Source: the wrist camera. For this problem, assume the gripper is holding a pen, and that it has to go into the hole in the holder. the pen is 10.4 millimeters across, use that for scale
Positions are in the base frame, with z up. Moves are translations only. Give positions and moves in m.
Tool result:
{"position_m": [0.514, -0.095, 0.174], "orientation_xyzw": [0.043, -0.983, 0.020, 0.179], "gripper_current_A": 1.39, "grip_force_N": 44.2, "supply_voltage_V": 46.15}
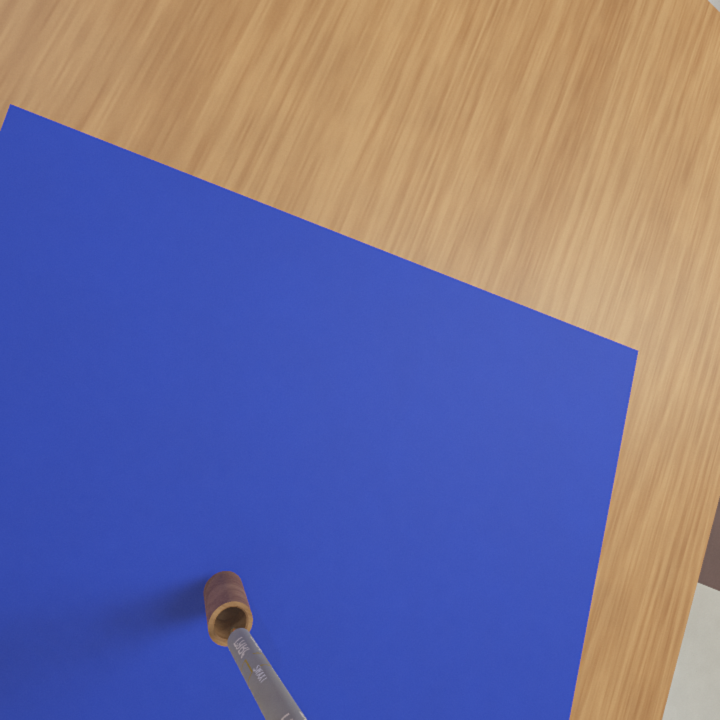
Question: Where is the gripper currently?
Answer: [0.514, -0.095, 0.174]
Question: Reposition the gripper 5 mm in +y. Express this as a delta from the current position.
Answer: [0.000, 0.005, 0.000]
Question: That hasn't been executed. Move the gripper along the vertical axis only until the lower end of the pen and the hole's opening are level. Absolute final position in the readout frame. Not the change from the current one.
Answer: [0.514, -0.095, 0.172]
